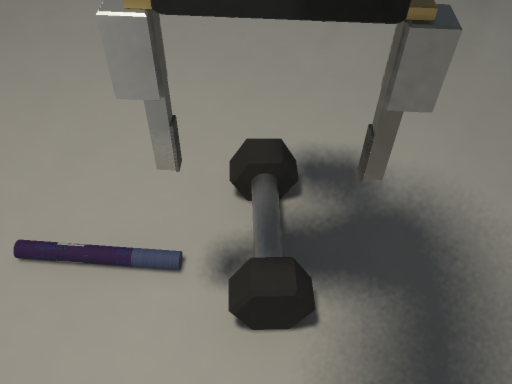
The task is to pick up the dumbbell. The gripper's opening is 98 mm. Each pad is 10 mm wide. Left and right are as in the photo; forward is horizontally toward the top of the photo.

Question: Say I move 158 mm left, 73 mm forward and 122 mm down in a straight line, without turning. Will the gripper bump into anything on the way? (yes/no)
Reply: no
